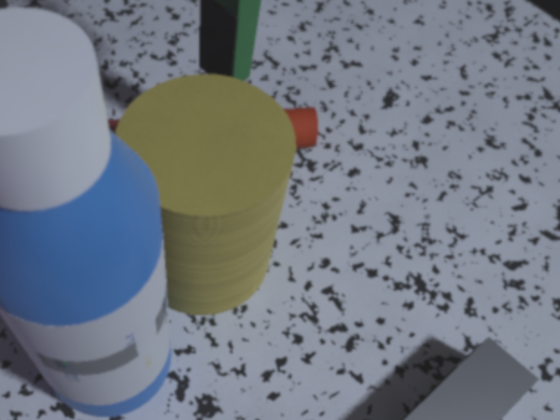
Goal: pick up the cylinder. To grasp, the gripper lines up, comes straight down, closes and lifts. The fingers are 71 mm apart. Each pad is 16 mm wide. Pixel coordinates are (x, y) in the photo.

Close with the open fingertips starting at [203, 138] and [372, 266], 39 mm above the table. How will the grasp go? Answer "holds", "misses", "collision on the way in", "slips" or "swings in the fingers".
collision on the way in
